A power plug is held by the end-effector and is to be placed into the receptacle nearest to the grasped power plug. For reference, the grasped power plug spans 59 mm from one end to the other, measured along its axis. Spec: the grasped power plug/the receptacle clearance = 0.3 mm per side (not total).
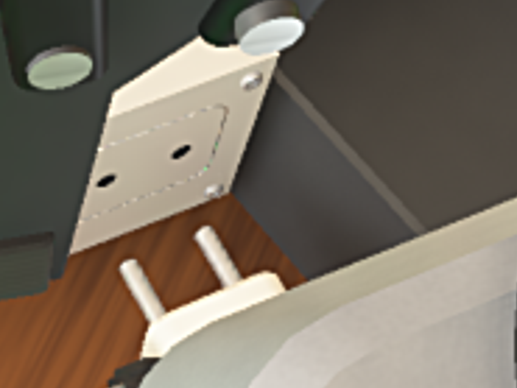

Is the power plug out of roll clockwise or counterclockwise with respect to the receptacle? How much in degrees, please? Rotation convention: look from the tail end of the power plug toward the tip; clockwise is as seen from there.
0°
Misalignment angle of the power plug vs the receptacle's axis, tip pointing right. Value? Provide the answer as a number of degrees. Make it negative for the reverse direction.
-2
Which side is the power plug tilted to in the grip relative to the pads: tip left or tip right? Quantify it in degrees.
2° left
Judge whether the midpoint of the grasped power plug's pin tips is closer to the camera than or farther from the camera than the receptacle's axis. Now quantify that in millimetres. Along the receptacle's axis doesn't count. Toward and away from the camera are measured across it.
1.5 mm closer
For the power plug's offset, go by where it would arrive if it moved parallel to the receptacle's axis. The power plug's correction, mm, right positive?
4.2 mm
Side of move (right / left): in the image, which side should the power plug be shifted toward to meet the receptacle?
Right
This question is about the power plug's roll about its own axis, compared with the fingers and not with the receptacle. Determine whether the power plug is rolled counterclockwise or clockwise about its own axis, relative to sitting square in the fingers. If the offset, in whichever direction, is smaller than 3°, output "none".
none
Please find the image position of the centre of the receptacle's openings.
(143, 166)
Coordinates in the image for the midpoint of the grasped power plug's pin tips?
(164, 247)
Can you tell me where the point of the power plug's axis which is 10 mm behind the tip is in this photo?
(185, 283)
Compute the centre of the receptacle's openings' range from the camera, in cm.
27.3 cm
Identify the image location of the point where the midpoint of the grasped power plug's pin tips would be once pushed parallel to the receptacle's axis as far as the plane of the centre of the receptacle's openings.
(126, 173)
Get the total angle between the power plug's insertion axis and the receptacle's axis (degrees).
2
